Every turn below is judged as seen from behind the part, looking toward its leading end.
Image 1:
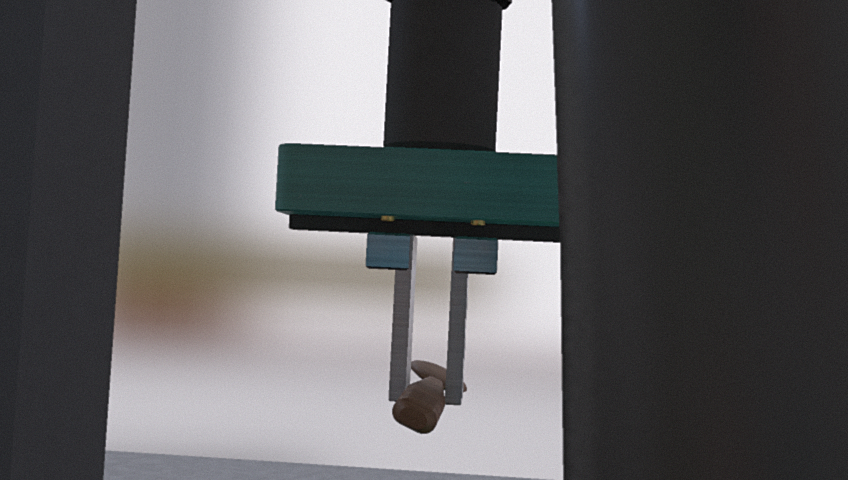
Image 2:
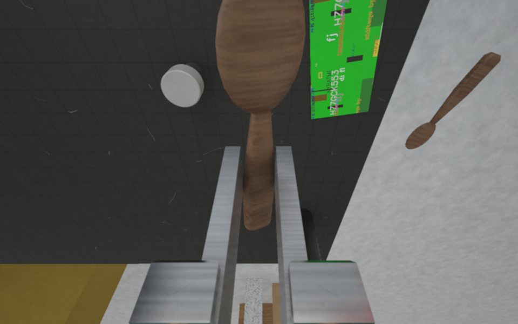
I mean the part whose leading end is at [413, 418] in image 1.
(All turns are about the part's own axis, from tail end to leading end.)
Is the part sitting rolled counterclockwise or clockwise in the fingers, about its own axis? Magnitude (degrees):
counterclockwise, 22.6°
